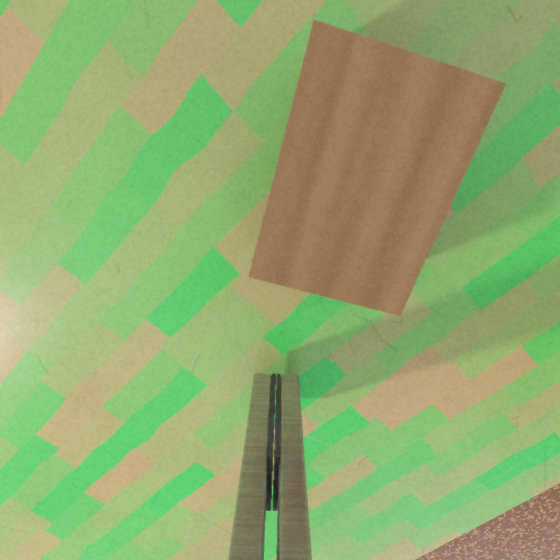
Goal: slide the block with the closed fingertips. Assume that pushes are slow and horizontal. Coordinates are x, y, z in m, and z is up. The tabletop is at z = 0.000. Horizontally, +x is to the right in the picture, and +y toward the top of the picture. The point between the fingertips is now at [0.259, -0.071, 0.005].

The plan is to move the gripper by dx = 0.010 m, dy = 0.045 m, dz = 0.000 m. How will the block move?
It slides along with almost no turn.

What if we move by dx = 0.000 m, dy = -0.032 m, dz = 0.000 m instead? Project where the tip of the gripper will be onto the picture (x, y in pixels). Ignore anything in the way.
[276, 474]

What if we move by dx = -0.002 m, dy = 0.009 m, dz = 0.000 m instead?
[270, 372]

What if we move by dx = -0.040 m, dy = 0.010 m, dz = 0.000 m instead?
[138, 369]

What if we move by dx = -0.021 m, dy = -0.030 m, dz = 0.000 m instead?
[212, 470]
